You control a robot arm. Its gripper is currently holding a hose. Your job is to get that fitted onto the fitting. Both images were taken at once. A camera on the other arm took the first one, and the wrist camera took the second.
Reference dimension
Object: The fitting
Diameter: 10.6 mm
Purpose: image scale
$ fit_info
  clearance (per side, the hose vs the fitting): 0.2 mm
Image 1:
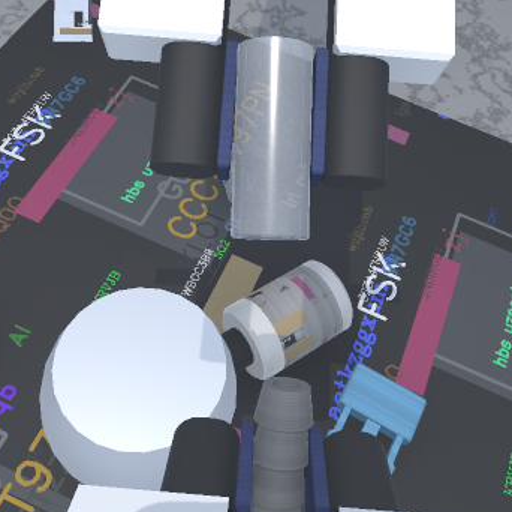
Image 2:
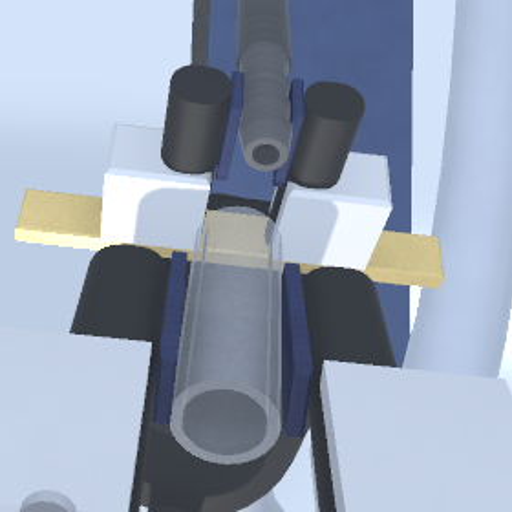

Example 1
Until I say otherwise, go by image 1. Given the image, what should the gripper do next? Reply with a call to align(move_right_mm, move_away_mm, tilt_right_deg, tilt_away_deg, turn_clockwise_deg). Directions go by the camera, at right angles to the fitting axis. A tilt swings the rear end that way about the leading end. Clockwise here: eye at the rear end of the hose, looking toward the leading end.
align(5.5, -3.4, 4, -9, 0)
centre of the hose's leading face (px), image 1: [269, 238]
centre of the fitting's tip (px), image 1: [286, 384]
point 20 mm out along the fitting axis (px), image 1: [297, 271]
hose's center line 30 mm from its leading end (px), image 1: [274, 74]
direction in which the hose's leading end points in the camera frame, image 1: [-0.03, 0.99, -0.12]
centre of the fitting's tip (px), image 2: [265, 154]
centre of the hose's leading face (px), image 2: [238, 241]
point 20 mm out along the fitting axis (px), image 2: [267, 237]
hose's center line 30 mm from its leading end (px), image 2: [227, 391]
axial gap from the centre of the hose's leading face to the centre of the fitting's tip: 24.8 mm
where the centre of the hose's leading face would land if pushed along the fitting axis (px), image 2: [240, 136]
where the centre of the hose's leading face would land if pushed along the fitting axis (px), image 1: [256, 375]
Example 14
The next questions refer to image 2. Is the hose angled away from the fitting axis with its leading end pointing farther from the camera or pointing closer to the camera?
farther
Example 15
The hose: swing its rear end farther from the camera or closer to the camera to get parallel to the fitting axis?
farther
